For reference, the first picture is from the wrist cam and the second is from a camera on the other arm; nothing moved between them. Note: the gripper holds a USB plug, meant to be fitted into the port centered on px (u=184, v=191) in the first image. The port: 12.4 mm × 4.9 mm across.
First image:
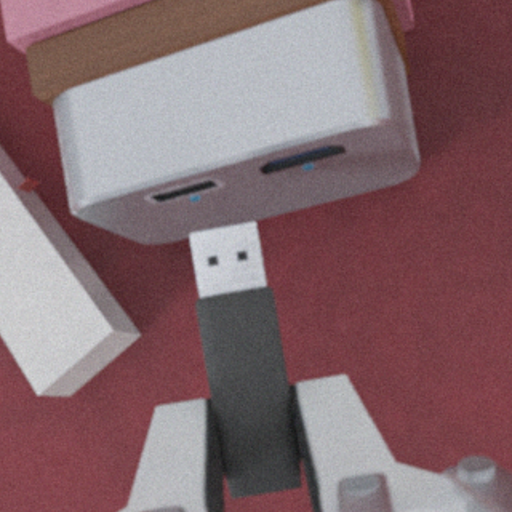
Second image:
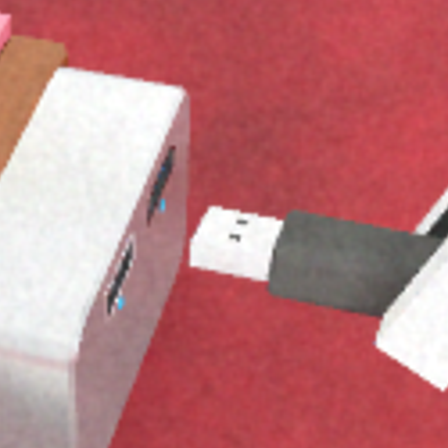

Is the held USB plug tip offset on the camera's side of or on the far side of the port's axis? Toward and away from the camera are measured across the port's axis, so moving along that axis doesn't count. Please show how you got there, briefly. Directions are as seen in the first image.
The first image: tip at (223, 229), port at (184, 191)
The second image: tip at (199, 235), port at (119, 277)
Let g be the gap along the axis, d the offset away from the first image's camera, and s the offset to the right in the first image
s ≈ 5.9 mm
In the first image it looks 7.6 mm out along the axis: 0.96 g + 0.3 d - 0.01 s = 7.6
In the second image it looks -8.6 mm across the axis (down is positive): 0.89 d - 0.45 s = -8.6
Solving: g = 10.1 mm, d = -6.7 mm
So: camera's side
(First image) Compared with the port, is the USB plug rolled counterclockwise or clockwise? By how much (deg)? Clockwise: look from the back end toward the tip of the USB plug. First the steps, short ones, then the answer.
Across its tip, its midline runs from (190, 235) to (256, 224)
Matched to the port, that would run from (192, 237) to (254, 221)
So it's rolled about 16° clockwise
So: clockwise, 16 degrees
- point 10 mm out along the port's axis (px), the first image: (193, 243)
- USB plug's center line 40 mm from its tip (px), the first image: (259, 449)
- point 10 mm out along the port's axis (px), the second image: (184, 291)
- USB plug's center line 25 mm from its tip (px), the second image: (366, 269)
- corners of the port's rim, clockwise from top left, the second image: (131, 238), (131, 261), (107, 317), (107, 294)
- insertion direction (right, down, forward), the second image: [-0.94, -0.19, 0.28]
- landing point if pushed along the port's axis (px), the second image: (134, 222)
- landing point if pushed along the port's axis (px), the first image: (213, 174)
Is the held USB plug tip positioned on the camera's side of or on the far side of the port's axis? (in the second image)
far side
